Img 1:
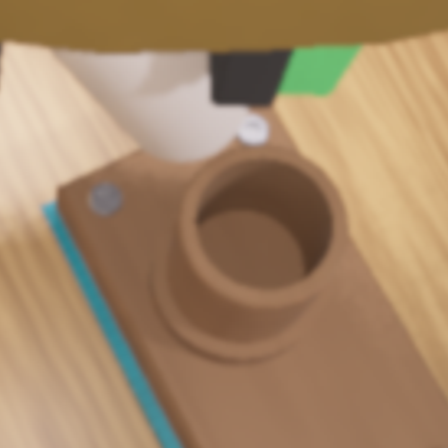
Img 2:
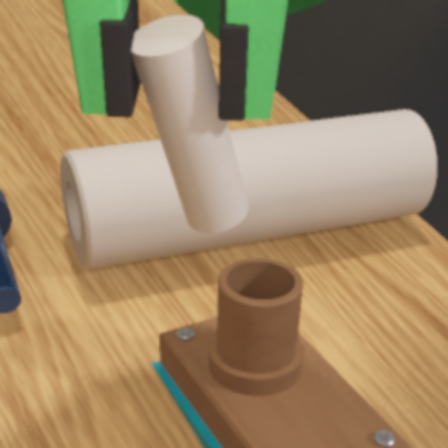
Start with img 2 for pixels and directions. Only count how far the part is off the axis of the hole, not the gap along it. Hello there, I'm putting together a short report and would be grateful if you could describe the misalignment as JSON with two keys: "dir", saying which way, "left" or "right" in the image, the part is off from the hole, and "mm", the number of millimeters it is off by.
{"dir": "left", "mm": 11.2}
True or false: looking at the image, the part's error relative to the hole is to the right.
False
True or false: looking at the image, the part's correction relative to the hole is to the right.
True
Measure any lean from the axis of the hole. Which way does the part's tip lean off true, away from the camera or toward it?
Away
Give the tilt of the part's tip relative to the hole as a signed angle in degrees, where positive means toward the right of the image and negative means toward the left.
+14°
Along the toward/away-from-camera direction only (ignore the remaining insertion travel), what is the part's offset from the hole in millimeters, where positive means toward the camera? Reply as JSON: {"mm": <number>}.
{"mm": -10.6}
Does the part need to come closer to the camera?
Yes.
